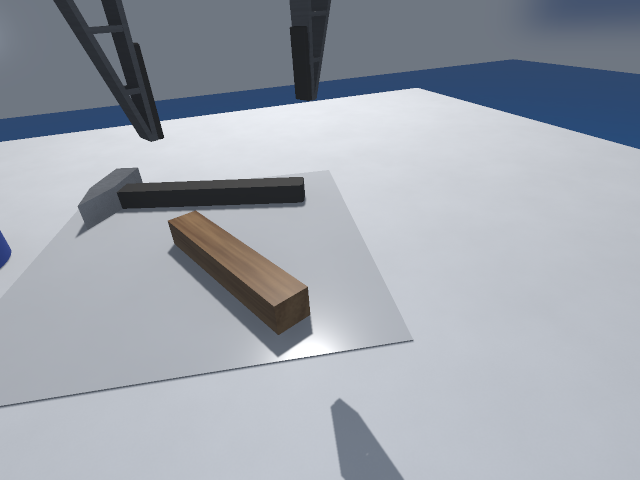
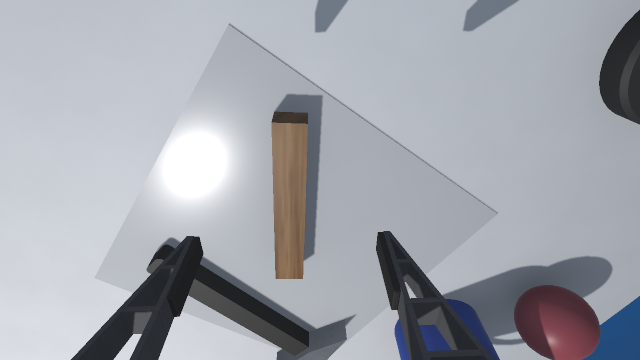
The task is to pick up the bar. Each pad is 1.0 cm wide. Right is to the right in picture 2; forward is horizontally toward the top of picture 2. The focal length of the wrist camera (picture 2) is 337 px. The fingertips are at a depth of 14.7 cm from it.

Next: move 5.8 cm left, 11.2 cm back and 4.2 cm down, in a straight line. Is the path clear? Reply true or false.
true

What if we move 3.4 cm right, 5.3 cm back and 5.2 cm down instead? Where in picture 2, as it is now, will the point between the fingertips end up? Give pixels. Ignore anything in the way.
(349, 250)

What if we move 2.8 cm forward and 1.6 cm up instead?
(284, 212)

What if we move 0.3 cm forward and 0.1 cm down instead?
(289, 234)

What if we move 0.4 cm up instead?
(289, 248)
